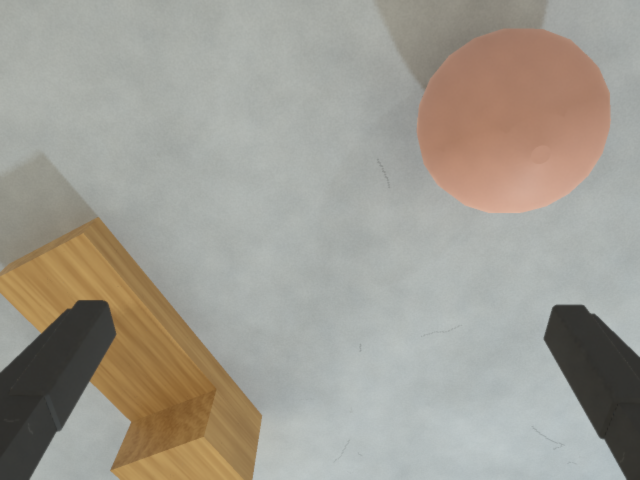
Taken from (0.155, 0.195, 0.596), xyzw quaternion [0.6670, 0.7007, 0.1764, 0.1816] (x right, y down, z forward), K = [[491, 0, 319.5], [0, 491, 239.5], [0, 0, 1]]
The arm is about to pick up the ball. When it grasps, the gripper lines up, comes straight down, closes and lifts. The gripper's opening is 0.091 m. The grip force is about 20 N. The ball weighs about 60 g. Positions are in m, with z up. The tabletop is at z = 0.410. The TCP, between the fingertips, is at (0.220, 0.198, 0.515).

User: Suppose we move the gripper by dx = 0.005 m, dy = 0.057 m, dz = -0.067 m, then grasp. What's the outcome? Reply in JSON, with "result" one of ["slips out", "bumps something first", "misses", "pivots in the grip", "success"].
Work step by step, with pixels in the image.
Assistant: Open fingertips: (363, 212) and (637, 213)
Their height above the table: 0.038 m
Way in: clear.
The fingers overlap it by 0.006 m from their tips.
They meet a corner or a slope.
That's too steep for friction to hold.
Answer: {"result": "slips out"}
